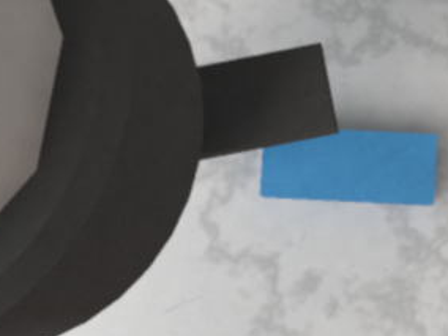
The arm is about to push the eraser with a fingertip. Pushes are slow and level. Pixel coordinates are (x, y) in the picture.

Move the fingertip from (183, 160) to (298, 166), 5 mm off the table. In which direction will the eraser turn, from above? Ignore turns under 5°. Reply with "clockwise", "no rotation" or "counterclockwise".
no rotation

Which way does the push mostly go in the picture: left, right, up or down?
right
